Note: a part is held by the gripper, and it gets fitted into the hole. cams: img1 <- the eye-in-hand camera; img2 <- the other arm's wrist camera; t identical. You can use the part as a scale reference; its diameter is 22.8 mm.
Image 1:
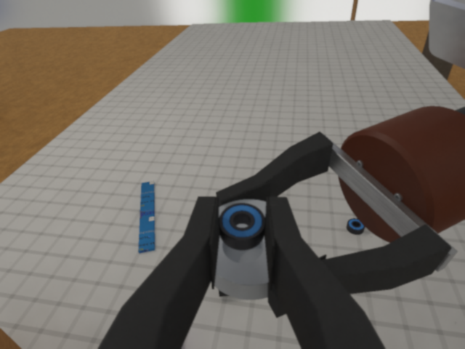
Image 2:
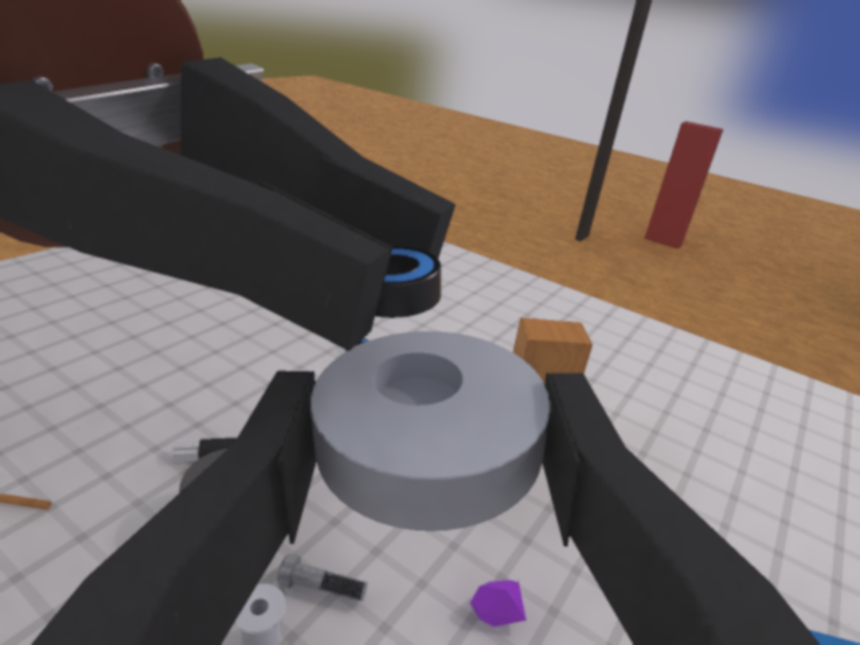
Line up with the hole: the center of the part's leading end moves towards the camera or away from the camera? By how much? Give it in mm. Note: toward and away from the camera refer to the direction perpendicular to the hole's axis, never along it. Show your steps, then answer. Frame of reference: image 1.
Image 1: leading end at (242, 230), hole at (242, 245)
Image 2: leading end at (395, 295), hole at (418, 377)
Let g be the gap along the axis, d the offset away from image 1's camera, and s the offset to the right in image 1
s ≈ -0.5 mm
In image 1 it looks 7.0 mm out along the axis: 0.57 g + 0.82 d = 7.0
In image 2 it looks 20.0 mm out along the axis: 0.81 g - 0.27 d - 0.52 s = 20.0
Solving: g = 22.1 mm, d = -6.8 mm
Answer: 6.8 mm away

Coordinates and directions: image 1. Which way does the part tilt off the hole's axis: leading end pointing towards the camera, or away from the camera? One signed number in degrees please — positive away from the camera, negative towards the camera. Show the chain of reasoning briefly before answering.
If it were straight, the part would be seen about 37° from end-on
It's seen about 36° from end-on
Its back end leans 37 - 36 = 1° towards the camera, so its leading end points away from the camera
Answer: +1
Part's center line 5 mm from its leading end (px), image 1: (242, 224)
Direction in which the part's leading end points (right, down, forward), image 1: [0.02, 0.72, 0.70]
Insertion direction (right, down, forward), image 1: [0.02, 0.74, 0.68]
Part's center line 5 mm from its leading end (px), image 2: (394, 277)
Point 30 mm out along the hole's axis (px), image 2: (418, 273)
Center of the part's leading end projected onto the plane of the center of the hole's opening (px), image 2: (396, 369)
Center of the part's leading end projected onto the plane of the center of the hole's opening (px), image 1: (241, 255)

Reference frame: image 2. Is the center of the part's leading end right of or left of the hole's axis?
Left

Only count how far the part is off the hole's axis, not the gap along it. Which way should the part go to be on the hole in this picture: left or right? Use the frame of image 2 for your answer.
right
